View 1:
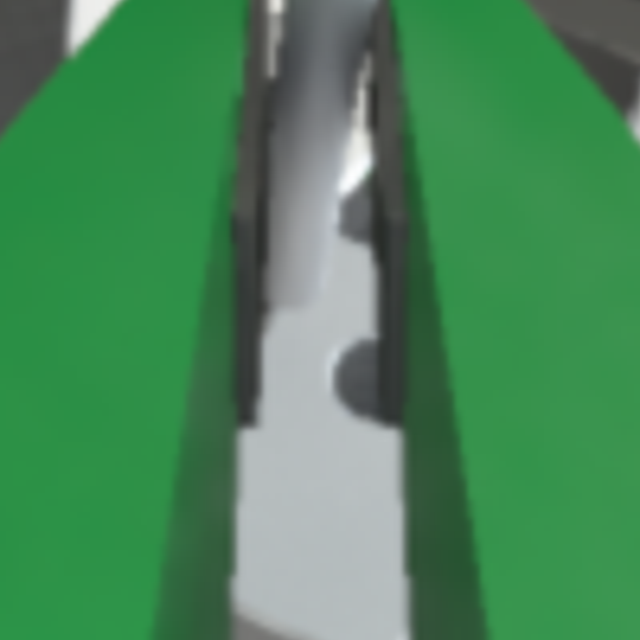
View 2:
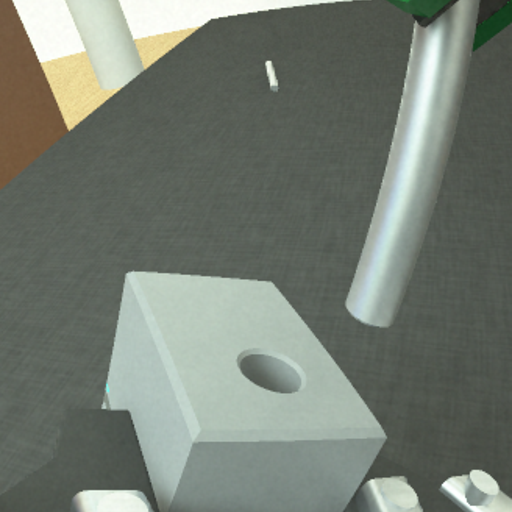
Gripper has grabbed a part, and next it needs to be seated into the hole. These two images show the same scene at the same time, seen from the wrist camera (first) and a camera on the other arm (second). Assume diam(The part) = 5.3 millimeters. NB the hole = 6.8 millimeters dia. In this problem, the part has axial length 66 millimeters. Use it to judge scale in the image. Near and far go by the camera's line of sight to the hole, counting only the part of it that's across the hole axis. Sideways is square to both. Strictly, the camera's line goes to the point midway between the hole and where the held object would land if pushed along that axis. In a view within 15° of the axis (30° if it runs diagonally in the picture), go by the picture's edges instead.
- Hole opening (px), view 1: (376, 377)
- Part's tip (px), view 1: (290, 278)
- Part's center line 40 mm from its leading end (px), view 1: (325, 16)
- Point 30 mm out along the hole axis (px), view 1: (398, 222)
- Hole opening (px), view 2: (272, 369)
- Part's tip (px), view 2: (368, 314)
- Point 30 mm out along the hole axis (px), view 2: (355, 66)
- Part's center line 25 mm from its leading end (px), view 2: (439, 61)
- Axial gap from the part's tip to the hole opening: 7.9 mm
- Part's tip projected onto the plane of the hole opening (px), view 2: (341, 379)
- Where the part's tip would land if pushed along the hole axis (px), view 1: (289, 316)
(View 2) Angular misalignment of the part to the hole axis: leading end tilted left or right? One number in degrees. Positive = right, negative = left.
1
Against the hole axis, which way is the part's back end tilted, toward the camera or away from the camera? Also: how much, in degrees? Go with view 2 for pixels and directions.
Toward, 2 deg
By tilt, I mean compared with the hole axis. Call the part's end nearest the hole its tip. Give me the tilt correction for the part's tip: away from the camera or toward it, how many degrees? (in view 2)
Toward the camera, 2°
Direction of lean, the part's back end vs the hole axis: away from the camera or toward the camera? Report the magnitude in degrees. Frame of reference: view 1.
0 deg
